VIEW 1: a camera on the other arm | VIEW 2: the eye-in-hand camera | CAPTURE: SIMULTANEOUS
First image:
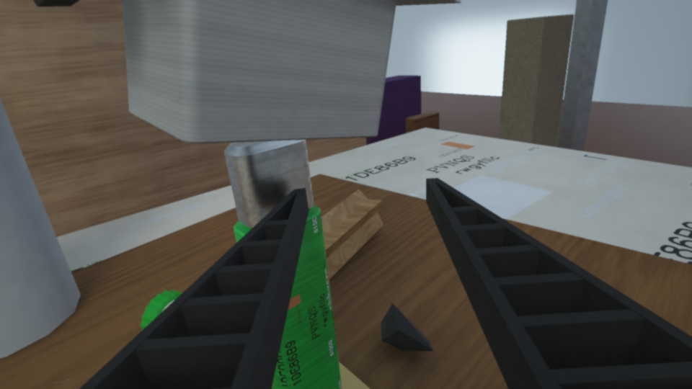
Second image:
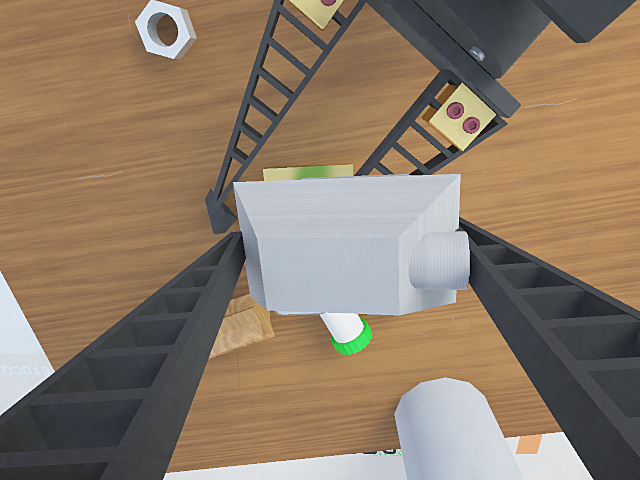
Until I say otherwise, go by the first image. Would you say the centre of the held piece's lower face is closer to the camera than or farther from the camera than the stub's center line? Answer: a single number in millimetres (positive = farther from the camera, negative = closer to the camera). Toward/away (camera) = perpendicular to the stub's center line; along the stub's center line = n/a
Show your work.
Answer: The first image: leading end at (260, 125), stub at (264, 137)
The second image: leading end at (355, 215), stub at (300, 303)
Let g be the gap along the axis, d the offset away from the first image's camera, and s the offset to the right in the first image
s ≈ -0.5 mm
In the first image it looks 2.3 mm out along the axis: 0.98 g + 0.21 d = 2.3
In the second image it looks -29.1 mm out along the axis: 0.55 g + 0.79 d - 0.27 s = -29.1
Solving: g = 12.1 mm, d = -45.4 mm
Answer: -45.4

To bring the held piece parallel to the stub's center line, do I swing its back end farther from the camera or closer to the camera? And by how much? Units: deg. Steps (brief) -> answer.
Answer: If it were straight, the held piece would be seen about 80° from end-on
It's seen about 81° from end-on
Its back end leans 81 - 80 = 1° farther from the camera, so its leading end points closer to the camera
Answer: closer, 1°

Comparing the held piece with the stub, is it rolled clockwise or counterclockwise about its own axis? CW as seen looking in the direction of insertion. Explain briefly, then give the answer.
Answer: Across its leading end, its midline runs from (151, 125) to (335, 124)
Matched to the stub, that would run from (150, 125) to (337, 125)
So it's rolled about 2° counterclockwise
Answer: counterclockwise

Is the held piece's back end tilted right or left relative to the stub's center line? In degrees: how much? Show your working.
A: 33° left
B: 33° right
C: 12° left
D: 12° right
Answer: Leading end at (260, 125)
10 mm back along its center line: (262, 65)
If it were straight, that would be at (249, 65)
The difference has a component of 12.8 px right
At about 6.09 px/mm, that's 12.8 / 6.09 = 2.1 mm
Its back end leans asin(2.1 / 10) = 12° that way, so its leading end points left
Answer: D

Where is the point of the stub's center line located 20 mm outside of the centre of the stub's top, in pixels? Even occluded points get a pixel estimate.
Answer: (252, 66)

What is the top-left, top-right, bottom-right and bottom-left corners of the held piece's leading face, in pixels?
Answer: (126, 112), (299, 114), (381, 137), (186, 144)

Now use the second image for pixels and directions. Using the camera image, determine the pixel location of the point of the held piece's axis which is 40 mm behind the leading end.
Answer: (333, 265)

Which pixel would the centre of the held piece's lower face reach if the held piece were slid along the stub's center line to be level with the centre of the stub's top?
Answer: (353, 203)

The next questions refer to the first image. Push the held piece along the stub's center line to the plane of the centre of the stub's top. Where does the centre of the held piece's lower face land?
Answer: (271, 189)
